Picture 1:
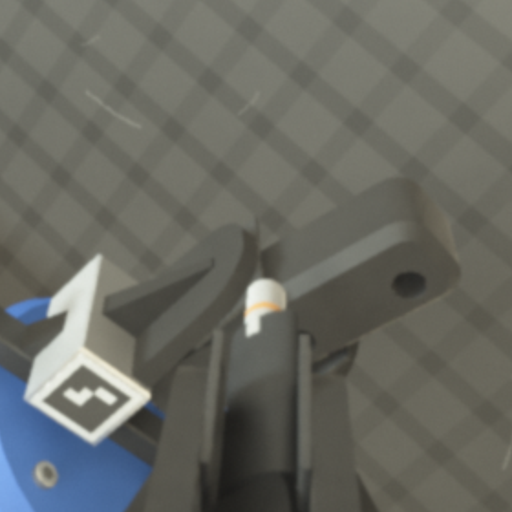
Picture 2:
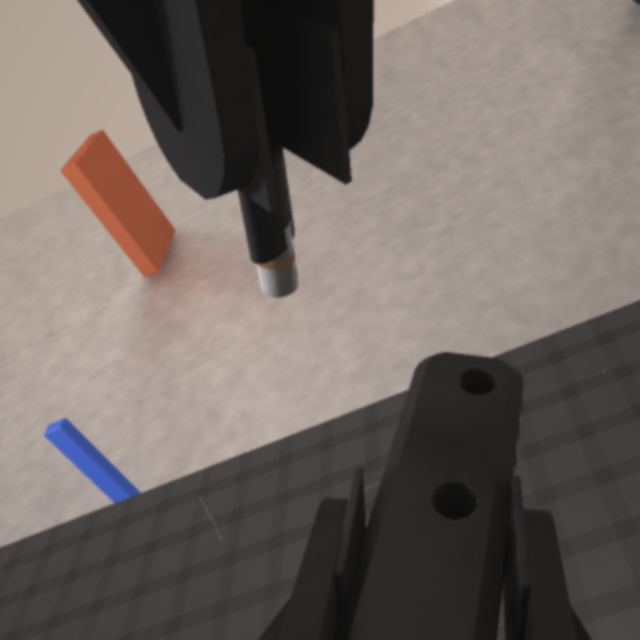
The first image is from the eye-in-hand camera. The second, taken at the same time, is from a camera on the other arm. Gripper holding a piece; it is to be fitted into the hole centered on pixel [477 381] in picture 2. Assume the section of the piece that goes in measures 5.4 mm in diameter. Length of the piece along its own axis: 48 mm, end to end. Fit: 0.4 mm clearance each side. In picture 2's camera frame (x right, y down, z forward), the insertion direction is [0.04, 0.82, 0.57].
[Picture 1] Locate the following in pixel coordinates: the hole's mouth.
(409, 285)

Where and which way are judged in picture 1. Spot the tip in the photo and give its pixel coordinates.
(266, 293)

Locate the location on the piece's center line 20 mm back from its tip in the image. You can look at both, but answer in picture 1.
(261, 402)

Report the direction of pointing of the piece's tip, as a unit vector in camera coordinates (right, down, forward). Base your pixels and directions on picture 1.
[0.09, -0.46, 0.88]

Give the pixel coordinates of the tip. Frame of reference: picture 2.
(280, 287)

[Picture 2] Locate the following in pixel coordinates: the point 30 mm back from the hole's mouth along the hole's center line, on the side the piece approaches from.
(482, 223)

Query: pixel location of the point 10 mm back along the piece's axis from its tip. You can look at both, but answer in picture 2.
(270, 227)

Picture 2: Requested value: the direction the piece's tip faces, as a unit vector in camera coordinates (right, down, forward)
[0.04, 0.82, 0.57]

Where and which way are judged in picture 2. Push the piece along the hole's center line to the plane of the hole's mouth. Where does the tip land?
(298, 398)

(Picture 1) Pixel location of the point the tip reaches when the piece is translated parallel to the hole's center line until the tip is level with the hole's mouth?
(270, 204)

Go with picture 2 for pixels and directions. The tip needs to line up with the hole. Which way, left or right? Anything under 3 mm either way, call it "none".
right

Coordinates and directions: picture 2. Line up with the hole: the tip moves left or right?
right

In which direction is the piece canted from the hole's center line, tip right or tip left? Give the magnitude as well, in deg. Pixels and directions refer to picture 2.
0°

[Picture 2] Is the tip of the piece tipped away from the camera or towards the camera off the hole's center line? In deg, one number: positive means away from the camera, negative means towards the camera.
0

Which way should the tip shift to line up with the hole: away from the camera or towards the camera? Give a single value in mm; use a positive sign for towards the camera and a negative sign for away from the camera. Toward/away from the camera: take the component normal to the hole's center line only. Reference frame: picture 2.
-1.1

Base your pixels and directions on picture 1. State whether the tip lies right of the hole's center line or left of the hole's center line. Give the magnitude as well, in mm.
22.5 mm left
